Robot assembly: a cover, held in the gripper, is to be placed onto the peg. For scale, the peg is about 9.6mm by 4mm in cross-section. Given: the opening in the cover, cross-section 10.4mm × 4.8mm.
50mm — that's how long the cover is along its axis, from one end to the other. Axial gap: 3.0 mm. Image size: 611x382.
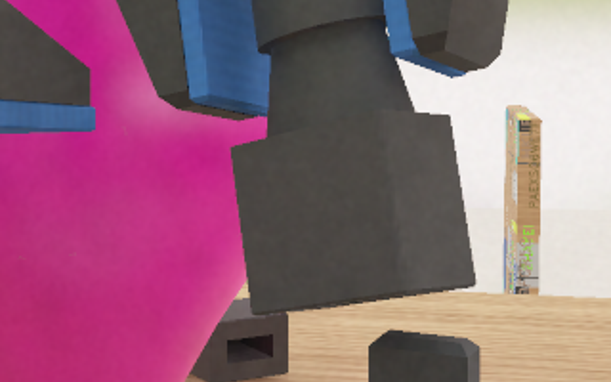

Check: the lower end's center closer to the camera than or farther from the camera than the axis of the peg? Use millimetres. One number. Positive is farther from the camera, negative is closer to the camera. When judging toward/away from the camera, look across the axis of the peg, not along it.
+0.6

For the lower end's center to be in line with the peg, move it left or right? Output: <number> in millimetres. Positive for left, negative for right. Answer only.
-5.7

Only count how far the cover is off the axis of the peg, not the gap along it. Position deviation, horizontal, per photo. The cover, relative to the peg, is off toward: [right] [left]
Left

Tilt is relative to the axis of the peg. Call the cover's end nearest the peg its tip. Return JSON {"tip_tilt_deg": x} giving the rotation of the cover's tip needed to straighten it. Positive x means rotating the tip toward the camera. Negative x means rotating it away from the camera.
{"tip_tilt_deg": -14}

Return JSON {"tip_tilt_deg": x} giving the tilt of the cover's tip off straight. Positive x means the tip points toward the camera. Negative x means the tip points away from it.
{"tip_tilt_deg": 14}

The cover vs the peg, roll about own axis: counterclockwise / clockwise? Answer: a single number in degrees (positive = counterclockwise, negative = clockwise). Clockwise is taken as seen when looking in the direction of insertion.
-13

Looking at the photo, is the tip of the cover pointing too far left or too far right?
It's pointing too far right.

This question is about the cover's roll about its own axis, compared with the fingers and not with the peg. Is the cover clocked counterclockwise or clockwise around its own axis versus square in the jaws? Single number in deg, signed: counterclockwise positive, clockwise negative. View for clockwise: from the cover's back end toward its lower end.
-13

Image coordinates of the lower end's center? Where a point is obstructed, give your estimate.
(363, 301)

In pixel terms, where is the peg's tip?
(424, 336)

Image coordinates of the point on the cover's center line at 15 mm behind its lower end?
(341, 146)

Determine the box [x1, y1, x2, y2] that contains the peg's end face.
[382, 329, 467, 342]

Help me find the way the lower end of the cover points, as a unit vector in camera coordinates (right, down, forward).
[0.13, 0.98, -0.16]

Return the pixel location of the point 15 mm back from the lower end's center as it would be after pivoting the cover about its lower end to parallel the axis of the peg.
(364, 144)

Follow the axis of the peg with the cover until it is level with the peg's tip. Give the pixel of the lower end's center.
(363, 332)

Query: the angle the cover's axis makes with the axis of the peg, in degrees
16
